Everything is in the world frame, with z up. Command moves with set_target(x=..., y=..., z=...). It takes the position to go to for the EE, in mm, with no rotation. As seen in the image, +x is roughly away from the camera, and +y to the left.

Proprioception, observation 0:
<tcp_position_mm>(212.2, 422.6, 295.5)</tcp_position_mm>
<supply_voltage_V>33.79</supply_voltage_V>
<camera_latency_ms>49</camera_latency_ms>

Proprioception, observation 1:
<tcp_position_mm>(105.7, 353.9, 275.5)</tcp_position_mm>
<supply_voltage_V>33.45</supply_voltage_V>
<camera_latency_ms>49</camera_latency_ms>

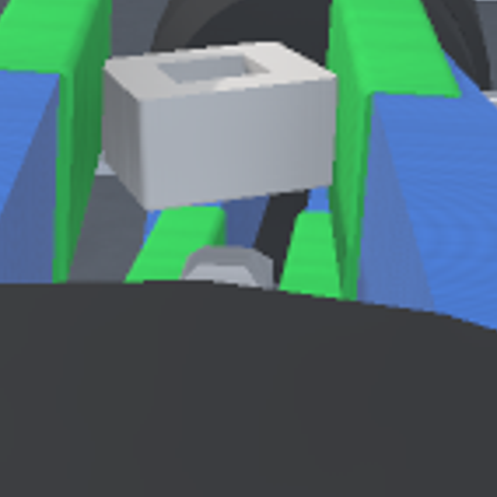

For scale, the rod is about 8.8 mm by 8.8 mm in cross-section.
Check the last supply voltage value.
33.45 V

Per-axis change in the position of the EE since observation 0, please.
(-106.5, -68.7, -20.0)

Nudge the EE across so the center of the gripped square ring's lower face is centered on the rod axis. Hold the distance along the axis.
set_target(x=109.2, y=353.1, z=275.5)
